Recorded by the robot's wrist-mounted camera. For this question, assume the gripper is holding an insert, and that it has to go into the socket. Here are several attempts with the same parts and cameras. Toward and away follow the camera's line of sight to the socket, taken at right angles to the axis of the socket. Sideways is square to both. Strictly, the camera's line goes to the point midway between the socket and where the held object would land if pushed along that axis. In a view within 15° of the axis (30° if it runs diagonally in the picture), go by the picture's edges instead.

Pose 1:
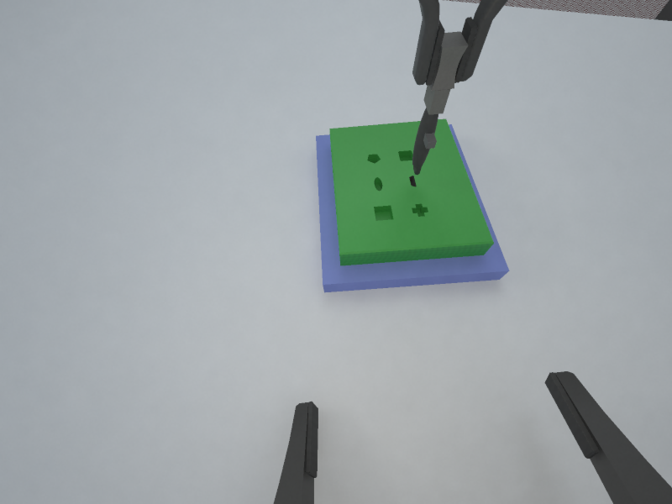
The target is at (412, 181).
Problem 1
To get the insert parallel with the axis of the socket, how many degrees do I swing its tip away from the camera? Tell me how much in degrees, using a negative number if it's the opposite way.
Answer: 0

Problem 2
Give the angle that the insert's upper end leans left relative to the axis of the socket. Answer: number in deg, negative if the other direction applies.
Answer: 0

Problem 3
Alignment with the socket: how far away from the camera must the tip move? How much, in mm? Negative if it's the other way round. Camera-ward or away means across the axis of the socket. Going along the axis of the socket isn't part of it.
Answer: 0.0

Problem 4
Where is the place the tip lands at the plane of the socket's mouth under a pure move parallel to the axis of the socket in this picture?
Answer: (412, 181)

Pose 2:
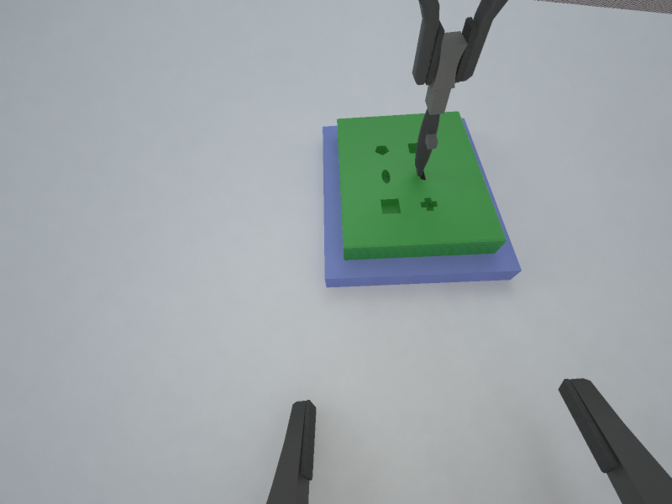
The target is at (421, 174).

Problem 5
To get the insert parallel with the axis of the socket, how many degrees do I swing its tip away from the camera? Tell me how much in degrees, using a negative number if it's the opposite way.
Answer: 1

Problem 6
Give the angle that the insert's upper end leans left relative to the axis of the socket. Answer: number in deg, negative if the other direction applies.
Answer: 2

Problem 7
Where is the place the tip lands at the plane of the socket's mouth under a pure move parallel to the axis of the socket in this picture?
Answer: (417, 174)

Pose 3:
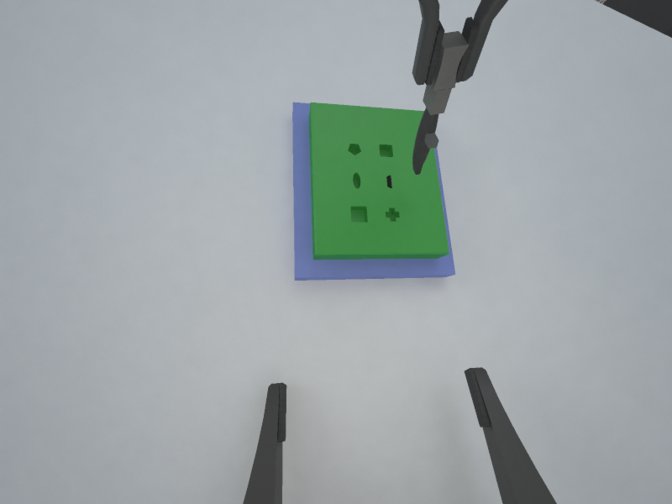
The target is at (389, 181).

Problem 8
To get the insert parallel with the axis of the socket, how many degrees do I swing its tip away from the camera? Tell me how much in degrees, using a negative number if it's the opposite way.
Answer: 5

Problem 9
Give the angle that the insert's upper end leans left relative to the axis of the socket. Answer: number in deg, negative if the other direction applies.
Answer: 19

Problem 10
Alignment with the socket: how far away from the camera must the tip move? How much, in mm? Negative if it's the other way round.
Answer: -5.6

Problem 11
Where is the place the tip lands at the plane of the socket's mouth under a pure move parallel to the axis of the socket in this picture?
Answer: (405, 182)

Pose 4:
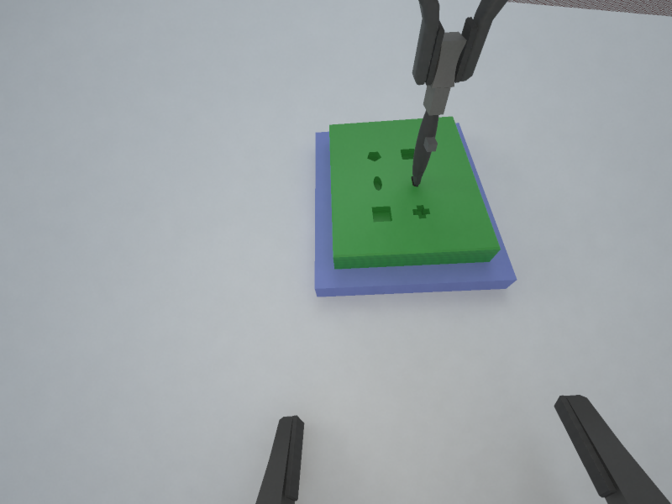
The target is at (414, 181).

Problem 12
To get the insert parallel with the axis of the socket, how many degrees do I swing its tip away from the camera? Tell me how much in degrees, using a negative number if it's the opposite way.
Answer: 9

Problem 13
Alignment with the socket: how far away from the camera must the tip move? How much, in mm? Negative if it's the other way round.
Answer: 1.4

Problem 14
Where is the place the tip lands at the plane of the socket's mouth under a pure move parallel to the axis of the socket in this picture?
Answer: (415, 183)

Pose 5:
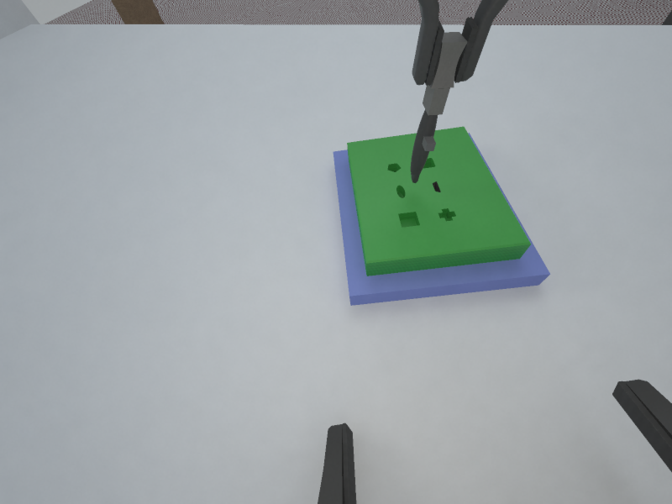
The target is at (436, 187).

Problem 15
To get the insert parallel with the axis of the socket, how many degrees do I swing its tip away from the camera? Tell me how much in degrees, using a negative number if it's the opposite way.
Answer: 4

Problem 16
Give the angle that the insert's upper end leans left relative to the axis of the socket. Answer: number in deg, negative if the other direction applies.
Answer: -4

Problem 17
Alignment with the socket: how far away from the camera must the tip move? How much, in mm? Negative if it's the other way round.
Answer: 4.8

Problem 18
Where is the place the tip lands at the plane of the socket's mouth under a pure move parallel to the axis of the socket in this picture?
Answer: (411, 190)

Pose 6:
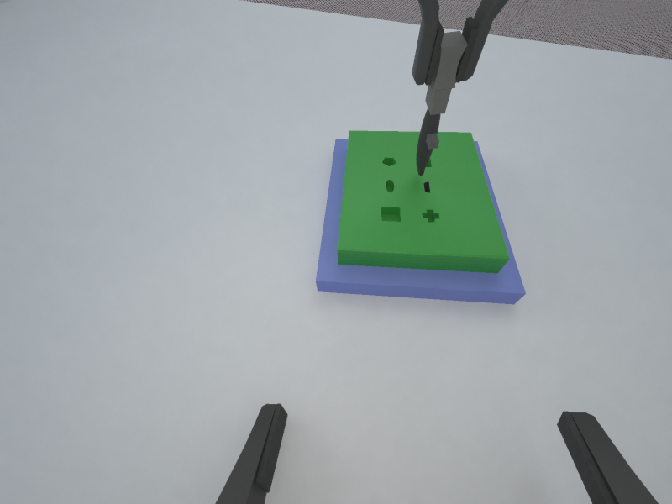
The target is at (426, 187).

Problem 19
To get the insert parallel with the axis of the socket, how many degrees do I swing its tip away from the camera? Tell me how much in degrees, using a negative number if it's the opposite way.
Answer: -6

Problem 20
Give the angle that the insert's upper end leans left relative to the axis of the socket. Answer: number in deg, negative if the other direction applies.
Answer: 1

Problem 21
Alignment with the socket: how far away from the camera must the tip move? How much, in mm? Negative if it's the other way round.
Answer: -6.1

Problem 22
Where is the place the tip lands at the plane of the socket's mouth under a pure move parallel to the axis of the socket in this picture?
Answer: (418, 176)

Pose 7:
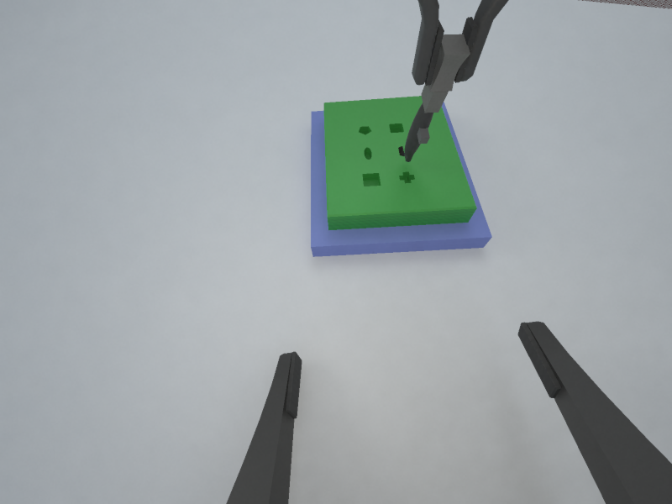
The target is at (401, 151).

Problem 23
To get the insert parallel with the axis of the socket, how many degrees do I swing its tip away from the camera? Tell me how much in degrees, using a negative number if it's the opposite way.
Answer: -9

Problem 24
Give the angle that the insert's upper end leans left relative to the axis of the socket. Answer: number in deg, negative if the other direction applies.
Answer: -7

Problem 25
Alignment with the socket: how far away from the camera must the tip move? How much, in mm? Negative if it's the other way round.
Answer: 7.7

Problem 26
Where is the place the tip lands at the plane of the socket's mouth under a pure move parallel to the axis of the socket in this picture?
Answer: (405, 162)

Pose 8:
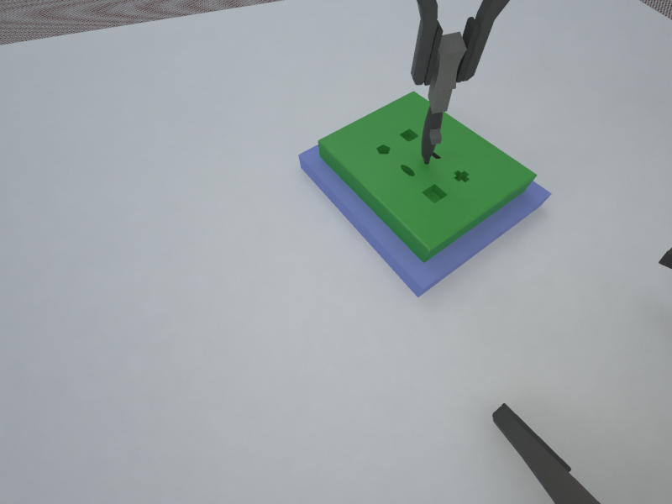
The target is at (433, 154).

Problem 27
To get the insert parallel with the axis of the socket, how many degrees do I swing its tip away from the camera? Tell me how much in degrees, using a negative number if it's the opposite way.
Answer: -10

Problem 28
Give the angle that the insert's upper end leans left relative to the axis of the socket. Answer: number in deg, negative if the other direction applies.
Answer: 3

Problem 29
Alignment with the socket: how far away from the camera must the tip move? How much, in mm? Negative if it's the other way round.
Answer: 5.9

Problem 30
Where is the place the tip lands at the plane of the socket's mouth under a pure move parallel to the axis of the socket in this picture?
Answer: (424, 161)
